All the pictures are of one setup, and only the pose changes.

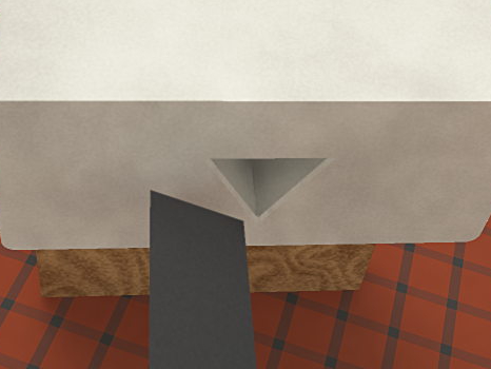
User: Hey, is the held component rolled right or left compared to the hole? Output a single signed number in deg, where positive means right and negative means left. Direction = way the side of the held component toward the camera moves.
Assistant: 28.3
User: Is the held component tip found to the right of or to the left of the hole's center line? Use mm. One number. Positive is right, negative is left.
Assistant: -21.1
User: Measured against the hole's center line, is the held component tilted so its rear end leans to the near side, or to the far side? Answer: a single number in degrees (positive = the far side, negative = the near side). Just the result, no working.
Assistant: -0.2

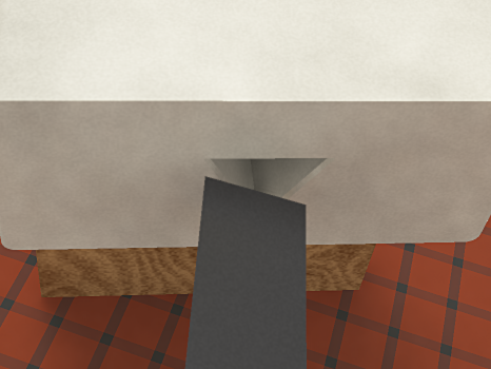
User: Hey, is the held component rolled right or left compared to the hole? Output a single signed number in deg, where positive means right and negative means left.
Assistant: 15.4
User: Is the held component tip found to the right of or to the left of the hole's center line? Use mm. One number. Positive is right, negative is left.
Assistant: -5.8
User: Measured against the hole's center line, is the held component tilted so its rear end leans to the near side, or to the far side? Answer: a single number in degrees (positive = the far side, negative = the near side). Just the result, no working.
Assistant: -1.6

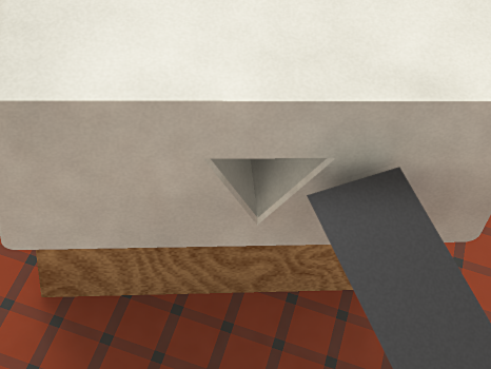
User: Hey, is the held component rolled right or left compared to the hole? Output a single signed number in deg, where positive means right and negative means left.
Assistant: -0.2
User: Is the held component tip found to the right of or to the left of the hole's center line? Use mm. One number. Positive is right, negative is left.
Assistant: 19.1
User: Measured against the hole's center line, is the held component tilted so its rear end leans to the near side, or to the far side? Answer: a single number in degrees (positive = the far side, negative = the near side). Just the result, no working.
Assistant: 11.6

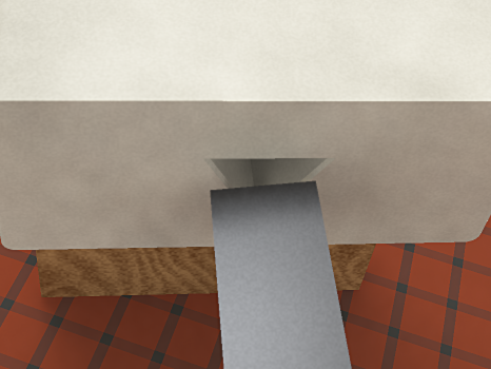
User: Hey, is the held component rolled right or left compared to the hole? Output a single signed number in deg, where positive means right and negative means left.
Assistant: -7.4
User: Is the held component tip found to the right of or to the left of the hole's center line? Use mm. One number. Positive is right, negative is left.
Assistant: -1.3
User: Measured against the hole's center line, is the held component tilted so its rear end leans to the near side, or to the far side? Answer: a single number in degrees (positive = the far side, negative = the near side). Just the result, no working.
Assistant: 0.0

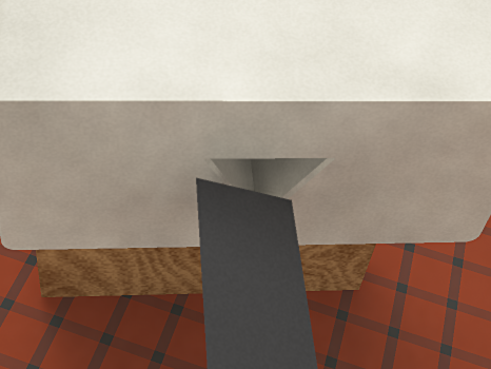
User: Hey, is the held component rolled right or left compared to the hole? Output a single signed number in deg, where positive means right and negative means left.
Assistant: 21.2
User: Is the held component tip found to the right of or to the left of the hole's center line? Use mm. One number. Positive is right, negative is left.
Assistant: -9.1
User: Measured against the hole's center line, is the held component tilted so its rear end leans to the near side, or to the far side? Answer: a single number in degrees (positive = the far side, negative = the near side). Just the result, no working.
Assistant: 0.5

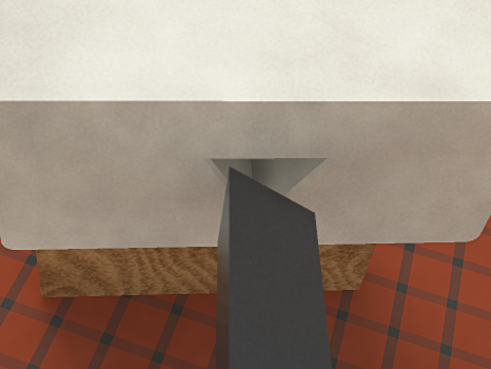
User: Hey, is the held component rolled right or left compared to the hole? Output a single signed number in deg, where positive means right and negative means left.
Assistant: 31.7
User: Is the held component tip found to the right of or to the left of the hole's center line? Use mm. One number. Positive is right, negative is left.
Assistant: -3.6
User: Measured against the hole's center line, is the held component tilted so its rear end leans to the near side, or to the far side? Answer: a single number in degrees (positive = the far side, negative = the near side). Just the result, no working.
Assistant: -9.1
